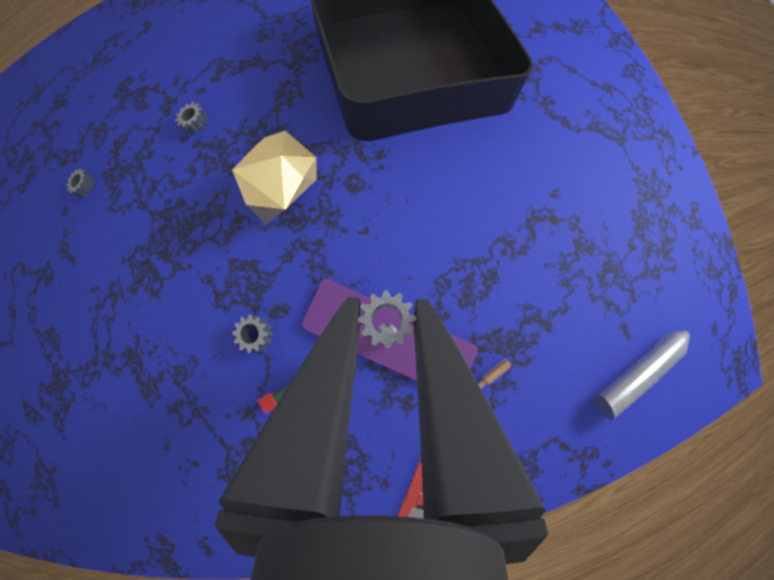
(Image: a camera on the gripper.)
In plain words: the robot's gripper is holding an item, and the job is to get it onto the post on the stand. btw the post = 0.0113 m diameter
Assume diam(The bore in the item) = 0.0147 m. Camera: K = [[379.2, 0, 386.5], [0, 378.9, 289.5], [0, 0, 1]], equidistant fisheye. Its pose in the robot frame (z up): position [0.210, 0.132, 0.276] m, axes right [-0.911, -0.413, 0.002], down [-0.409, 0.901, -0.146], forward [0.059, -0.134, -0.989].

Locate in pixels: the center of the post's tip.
(387, 333)
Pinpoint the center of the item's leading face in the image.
(386, 321)
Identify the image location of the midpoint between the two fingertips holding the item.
(387, 310)
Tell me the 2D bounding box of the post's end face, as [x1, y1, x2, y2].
[380, 326, 393, 340]
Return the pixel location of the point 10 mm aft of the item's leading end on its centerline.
(387, 320)
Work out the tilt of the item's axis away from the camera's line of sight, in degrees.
3.6°
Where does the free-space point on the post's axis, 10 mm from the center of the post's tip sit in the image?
(387, 332)
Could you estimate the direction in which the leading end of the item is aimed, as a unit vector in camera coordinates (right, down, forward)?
[0.00, 0.15, 0.99]
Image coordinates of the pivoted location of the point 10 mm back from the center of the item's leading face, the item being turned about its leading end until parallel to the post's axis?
(387, 320)
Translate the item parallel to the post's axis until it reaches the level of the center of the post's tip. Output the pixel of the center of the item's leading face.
(386, 323)
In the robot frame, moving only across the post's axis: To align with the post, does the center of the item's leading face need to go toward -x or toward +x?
-x
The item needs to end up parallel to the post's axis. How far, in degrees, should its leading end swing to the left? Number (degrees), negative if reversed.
0.0
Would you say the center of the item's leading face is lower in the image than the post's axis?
No
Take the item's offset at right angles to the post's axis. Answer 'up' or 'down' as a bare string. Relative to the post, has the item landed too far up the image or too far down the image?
up
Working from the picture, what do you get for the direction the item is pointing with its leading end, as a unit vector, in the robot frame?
[0.00, 0.00, -1.00]
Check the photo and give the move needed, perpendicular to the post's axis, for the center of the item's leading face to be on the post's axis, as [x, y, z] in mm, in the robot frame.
[-2.5, 5.1, 0.0]
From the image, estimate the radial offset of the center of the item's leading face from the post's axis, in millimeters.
6 mm
